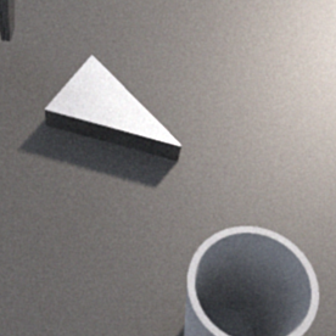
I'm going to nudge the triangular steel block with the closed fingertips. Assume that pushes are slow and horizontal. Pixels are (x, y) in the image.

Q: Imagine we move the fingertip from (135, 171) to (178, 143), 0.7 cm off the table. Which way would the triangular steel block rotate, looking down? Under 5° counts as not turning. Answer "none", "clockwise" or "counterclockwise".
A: counterclockwise
